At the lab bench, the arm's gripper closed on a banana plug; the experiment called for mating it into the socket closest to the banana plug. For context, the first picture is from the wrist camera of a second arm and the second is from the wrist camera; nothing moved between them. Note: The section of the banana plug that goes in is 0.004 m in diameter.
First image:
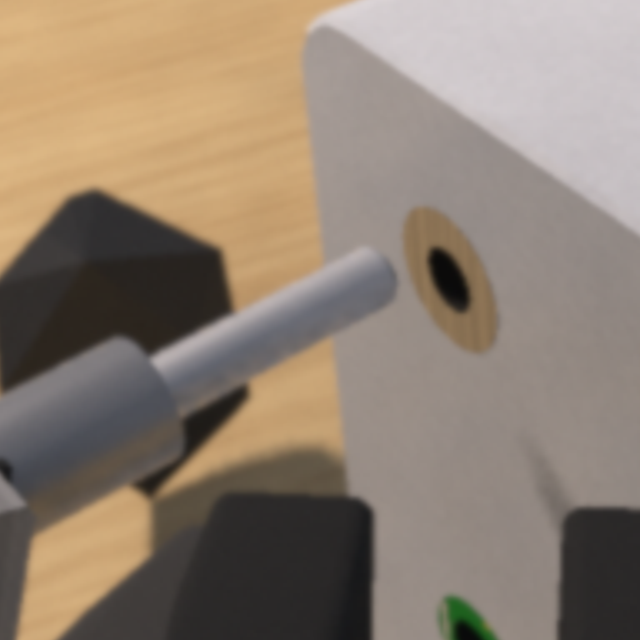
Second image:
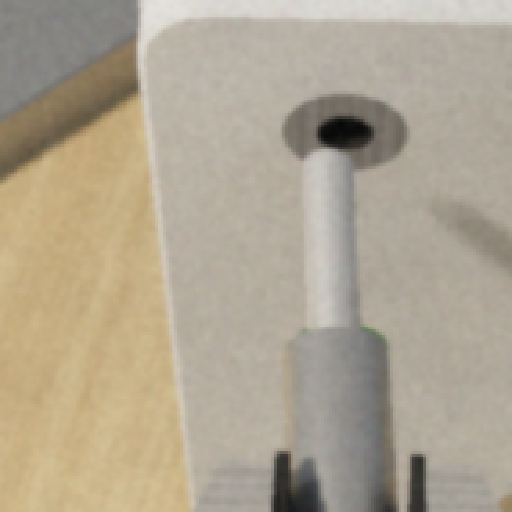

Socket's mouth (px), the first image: (449, 279)
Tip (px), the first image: (383, 271)
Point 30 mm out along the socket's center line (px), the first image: (31, 484)
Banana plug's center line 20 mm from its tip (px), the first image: (116, 413)
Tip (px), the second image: (327, 159)
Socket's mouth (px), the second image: (345, 133)
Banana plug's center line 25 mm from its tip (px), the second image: (339, 436)
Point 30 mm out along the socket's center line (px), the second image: (336, 461)
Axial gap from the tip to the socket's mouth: 4 mm
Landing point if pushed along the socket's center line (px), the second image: (328, 118)
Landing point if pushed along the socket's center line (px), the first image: (435, 247)
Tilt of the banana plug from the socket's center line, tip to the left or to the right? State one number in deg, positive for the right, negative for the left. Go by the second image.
-3
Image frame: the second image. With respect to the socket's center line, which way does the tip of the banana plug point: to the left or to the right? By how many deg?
Left, 3°
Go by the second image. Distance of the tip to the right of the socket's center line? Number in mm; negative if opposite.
-1
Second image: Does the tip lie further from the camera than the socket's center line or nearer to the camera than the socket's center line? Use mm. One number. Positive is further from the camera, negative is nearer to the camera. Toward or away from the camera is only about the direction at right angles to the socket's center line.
-2
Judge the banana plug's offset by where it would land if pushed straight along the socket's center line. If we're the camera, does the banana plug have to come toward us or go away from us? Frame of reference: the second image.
away from us
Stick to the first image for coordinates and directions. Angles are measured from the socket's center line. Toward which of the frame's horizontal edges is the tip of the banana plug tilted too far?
Toward the top edge
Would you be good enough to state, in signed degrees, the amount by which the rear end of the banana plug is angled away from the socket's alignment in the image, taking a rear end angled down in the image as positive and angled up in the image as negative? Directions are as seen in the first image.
+2°
